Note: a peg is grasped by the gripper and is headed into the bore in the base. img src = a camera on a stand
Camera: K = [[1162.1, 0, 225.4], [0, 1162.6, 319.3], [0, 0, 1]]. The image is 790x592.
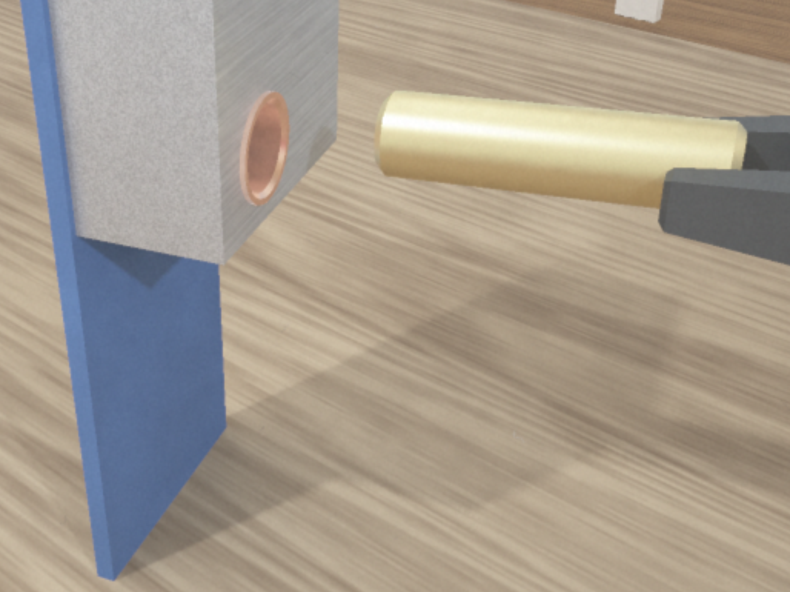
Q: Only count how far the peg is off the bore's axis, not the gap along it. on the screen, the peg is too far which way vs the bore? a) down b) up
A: b
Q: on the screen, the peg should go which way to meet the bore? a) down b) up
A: a
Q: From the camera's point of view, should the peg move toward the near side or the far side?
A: Toward the near side.
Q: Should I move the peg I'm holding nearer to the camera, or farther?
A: I should move it nearer.
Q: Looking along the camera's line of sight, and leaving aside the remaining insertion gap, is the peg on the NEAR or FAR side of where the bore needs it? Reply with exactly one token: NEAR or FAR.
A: FAR
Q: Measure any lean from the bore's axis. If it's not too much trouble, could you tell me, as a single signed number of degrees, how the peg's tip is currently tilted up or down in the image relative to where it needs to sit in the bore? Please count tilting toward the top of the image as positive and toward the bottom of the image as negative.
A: -2°
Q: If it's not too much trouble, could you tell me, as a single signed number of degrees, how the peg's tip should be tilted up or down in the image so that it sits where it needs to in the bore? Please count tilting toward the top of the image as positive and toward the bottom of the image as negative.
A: +2°
